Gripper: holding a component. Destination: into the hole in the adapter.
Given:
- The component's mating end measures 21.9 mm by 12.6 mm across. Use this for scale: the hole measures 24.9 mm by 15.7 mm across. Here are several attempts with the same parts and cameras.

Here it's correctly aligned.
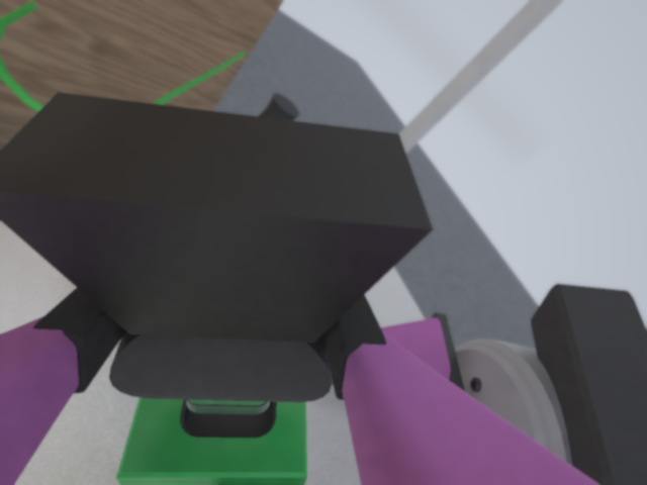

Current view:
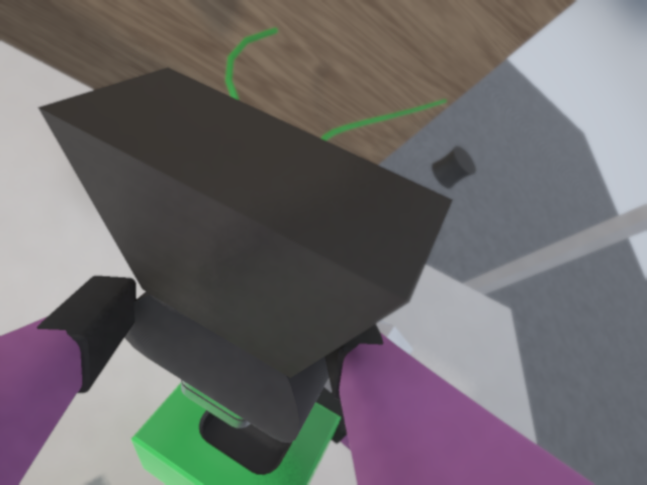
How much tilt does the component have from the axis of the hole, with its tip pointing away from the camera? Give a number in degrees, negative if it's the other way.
-0.3

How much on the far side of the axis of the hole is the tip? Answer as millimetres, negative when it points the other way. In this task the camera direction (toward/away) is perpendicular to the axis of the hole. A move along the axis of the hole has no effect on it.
5

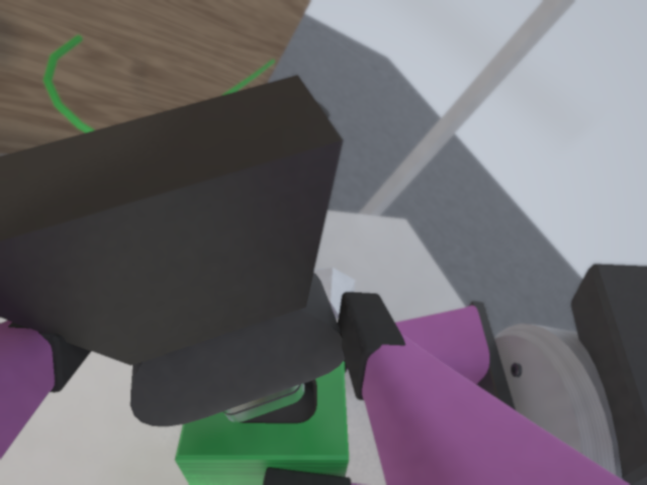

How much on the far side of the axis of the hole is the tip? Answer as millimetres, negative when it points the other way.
-5

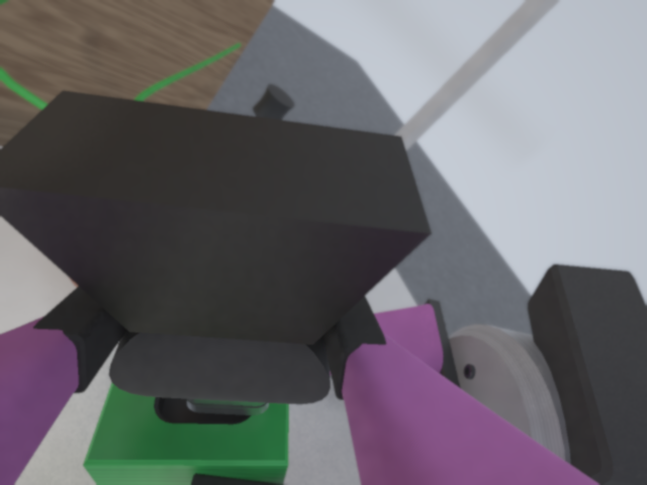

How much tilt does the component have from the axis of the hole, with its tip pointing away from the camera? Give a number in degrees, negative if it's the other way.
0.0

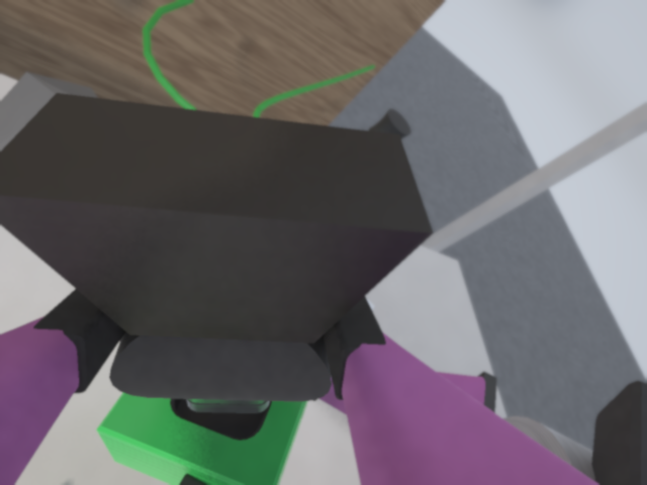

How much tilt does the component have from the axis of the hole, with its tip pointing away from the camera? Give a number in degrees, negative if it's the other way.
0.0

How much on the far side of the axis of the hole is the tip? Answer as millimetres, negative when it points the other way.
0

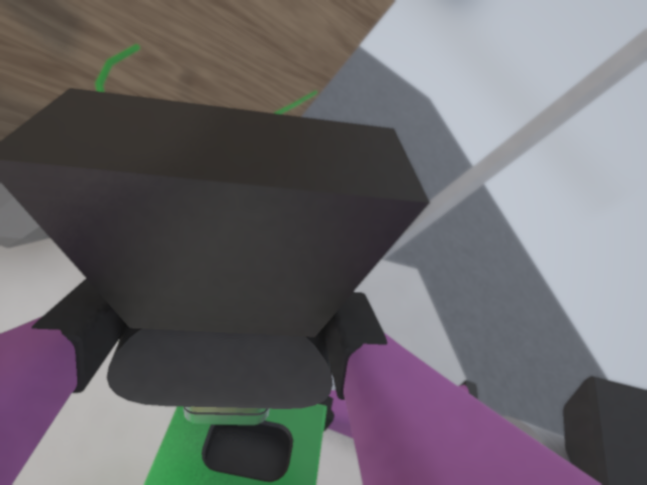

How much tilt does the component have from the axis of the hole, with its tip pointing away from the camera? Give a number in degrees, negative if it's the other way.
-3.3

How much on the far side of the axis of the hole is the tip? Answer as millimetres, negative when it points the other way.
2

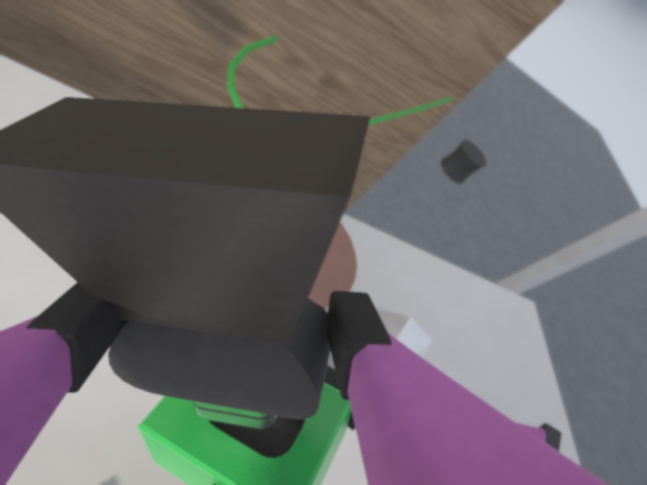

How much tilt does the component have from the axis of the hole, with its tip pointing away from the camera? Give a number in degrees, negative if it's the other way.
-3.8

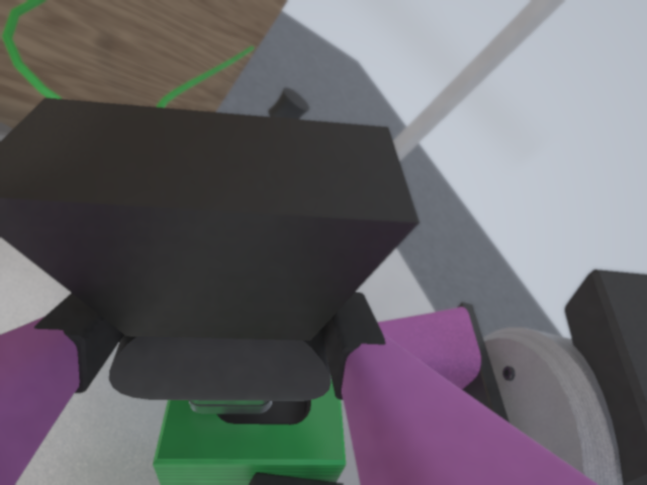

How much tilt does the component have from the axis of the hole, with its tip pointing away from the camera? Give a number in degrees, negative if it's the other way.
0.1

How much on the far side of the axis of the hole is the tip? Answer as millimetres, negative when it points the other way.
-1
